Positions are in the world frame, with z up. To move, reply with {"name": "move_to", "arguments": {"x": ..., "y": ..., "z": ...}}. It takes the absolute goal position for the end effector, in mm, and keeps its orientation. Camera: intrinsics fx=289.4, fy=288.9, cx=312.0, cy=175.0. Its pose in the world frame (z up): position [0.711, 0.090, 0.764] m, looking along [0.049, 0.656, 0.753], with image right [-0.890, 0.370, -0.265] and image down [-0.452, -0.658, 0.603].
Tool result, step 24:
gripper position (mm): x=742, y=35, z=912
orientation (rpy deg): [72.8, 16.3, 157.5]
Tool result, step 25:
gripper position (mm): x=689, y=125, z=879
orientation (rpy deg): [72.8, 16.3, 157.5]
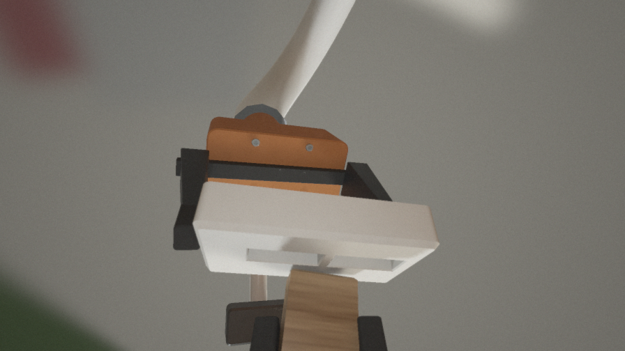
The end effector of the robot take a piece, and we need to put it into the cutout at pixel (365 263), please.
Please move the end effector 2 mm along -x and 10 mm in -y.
{"name": "move_to", "arguments": {"x": 687, "y": 115, "z": 879}}
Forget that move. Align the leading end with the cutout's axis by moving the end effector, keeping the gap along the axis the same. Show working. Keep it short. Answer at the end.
Now at x=689, y=125, z=879
Move by x=-13, y=5, z=-14
x: 689 - 13 = 676
y: 125 + 5 = 130
z: 879 - 14 = 865
Answer: {"name": "move_to", "arguments": {"x": 676, "y": 130, "z": 865}}
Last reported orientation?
[72.8, 16.3, 157.5]
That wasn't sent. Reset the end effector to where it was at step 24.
{"name": "move_to", "arguments": {"x": 742, "y": 35, "z": 912}}
